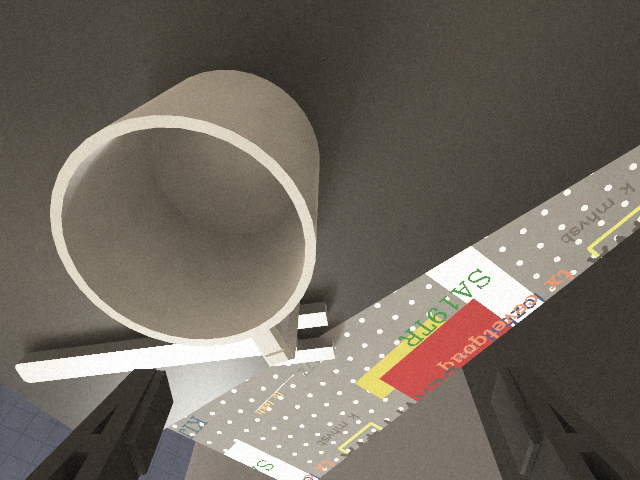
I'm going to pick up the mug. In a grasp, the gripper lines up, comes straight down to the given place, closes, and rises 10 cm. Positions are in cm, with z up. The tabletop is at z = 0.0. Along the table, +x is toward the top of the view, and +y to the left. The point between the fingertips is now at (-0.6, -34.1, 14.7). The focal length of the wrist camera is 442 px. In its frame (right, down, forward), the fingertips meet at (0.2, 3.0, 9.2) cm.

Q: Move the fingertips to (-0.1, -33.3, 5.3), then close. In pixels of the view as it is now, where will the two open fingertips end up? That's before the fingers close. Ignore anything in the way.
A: (223, 190) and (394, 187)

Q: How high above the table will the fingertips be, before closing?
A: 5.3 cm

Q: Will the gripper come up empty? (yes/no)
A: no

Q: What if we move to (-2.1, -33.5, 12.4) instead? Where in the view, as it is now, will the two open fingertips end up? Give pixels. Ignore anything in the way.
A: (187, 358) and (433, 357)

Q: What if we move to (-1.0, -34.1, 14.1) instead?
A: (181, 375) and (481, 374)

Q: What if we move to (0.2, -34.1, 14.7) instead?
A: (163, 357) and (501, 355)

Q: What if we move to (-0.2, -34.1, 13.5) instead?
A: (184, 329) and (478, 327)

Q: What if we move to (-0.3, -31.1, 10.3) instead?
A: (113, 259) and (342, 257)

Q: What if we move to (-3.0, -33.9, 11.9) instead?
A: (207, 369) and (437, 368)
